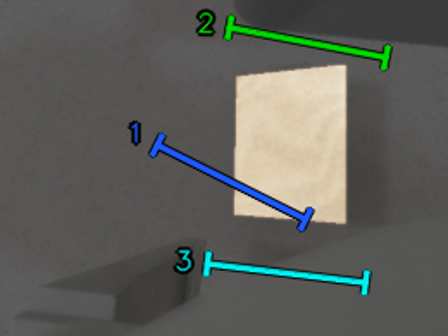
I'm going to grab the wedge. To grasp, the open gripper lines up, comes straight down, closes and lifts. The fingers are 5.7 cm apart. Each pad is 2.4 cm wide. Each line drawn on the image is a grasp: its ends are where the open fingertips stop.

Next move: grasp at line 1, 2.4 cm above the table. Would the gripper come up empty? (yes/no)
yes
